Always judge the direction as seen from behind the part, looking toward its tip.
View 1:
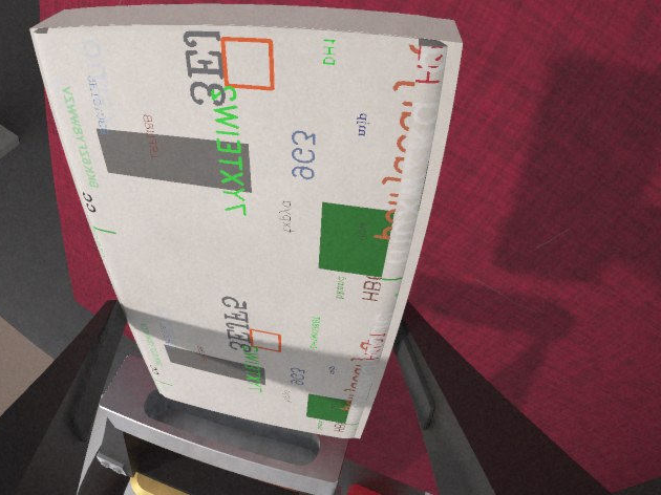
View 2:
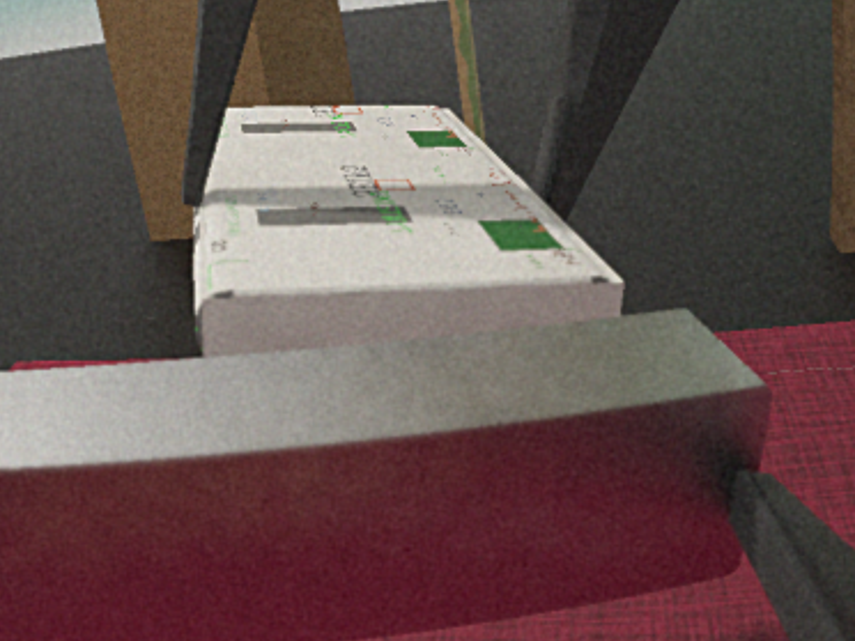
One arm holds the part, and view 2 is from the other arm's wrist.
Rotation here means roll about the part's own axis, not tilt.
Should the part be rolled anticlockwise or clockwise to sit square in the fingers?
Anticlockwise
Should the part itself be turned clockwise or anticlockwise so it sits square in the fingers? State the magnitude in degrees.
Anticlockwise, 17 deg
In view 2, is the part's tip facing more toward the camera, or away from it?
Toward
